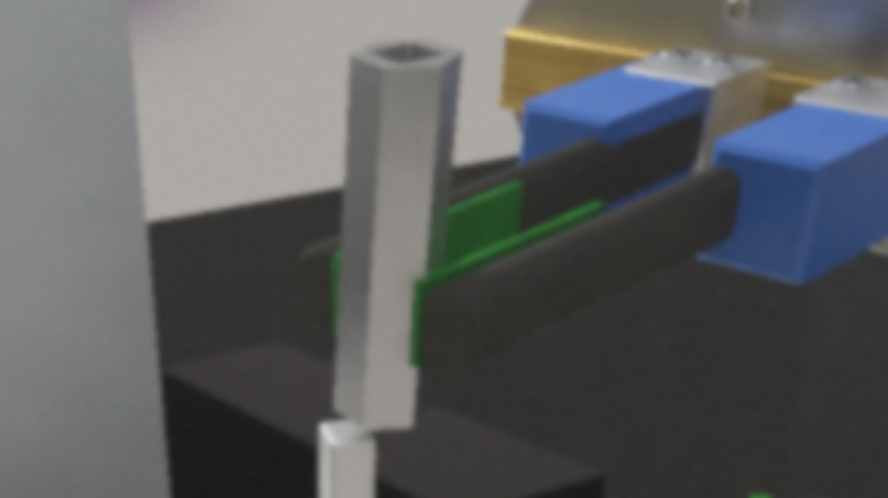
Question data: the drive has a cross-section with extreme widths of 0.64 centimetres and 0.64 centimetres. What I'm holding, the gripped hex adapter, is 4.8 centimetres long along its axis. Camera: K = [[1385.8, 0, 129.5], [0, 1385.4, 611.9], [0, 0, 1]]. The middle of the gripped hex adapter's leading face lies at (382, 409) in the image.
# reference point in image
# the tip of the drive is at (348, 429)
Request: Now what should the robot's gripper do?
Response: Turn the gripped hex adapter 19° clockwise, as seen from its back end. Move the gripped hex adapter 4.6 mm to the left and 1.0 mm toward the viewer. Then guide it straight on.
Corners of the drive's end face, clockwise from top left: (323, 423), (361, 418), (372, 435), (334, 441)
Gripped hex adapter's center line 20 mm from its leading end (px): (391, 273)
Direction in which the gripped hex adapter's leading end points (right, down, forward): [0.05, 0.80, 0.60]
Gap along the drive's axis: 2.6 mm
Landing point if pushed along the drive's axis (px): (381, 426)
